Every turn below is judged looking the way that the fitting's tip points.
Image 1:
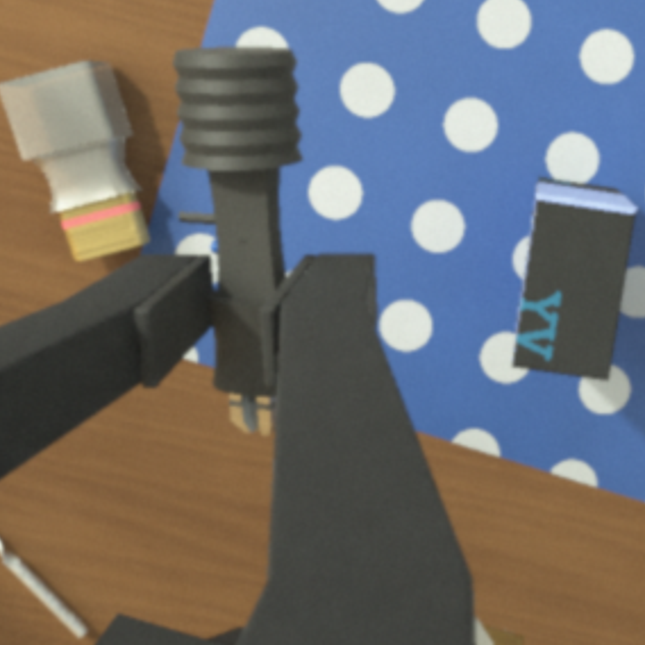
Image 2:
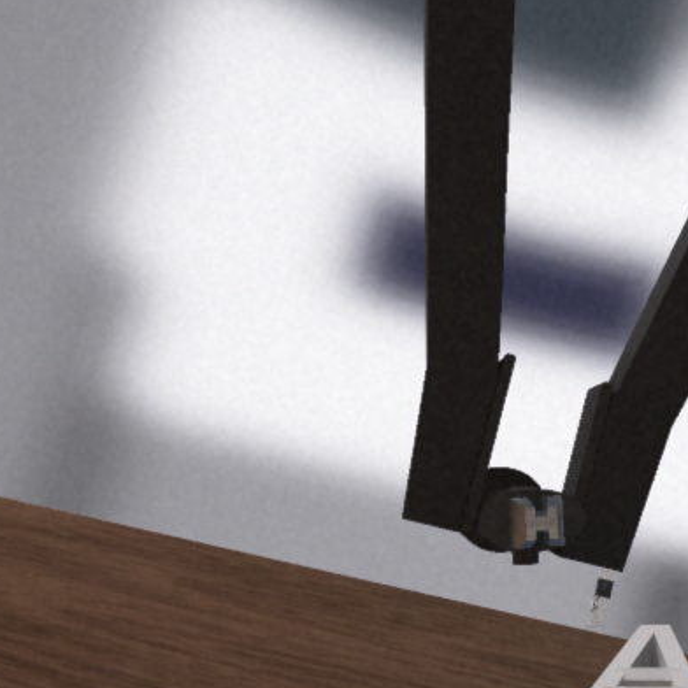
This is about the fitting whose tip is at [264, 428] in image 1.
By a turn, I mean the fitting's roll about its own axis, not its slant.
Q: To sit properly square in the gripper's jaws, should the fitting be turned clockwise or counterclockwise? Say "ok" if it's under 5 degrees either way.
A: Counterclockwise
